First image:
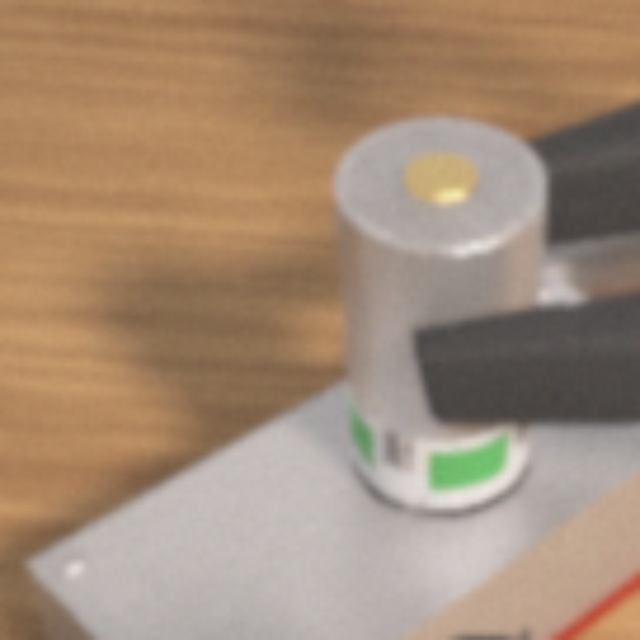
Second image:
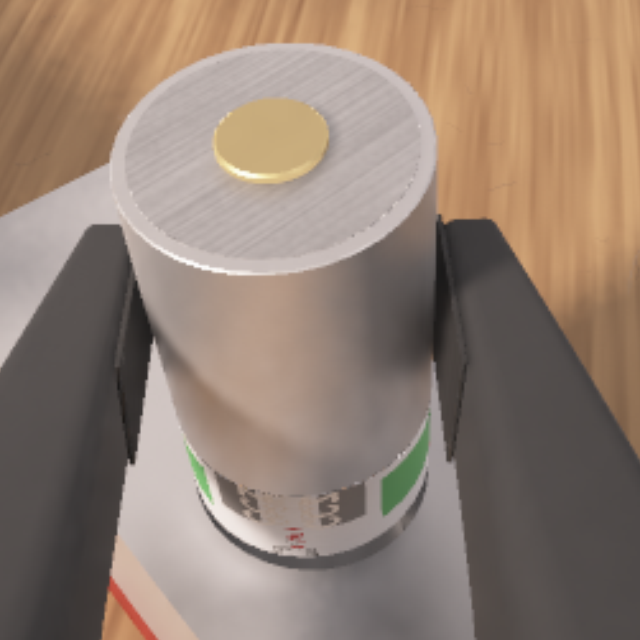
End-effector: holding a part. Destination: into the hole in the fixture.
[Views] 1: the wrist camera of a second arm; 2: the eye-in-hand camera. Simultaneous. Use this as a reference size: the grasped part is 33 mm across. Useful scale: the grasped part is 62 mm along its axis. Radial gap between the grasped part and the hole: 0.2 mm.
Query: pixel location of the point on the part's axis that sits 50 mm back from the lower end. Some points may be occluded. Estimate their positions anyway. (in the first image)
(441,234)
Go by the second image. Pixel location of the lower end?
(311,453)
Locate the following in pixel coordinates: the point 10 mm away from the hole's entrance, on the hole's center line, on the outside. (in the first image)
(441,413)
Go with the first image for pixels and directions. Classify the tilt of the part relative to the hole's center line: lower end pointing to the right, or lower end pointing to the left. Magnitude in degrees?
0 degrees
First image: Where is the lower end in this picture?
(441,440)
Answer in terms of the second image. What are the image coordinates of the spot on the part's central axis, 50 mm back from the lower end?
(281,218)
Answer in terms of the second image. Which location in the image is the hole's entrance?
(311,465)
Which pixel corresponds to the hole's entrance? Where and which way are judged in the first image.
(441,453)
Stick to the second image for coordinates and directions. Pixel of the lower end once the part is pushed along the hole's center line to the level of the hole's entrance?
(310,465)
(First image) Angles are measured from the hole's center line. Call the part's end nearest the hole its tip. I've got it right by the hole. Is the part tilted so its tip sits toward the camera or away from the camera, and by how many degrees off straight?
Tip away from the camera, 5°
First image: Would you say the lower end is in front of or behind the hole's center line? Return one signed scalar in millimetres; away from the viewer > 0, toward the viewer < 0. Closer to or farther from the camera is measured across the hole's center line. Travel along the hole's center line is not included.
0
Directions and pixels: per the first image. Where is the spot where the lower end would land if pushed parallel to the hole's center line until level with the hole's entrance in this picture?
(441,453)
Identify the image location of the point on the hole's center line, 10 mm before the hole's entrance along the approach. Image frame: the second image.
(314,429)
